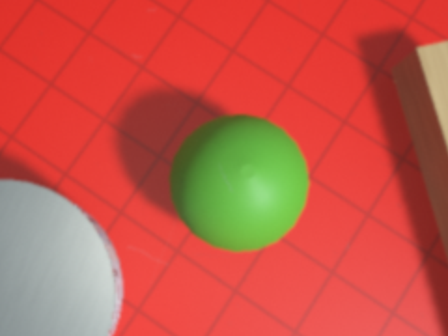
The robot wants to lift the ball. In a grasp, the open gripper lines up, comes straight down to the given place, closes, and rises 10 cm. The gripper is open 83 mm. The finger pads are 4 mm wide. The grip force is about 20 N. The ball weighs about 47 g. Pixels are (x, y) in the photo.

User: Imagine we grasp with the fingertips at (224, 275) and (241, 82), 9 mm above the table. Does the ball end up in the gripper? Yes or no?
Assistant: Yes
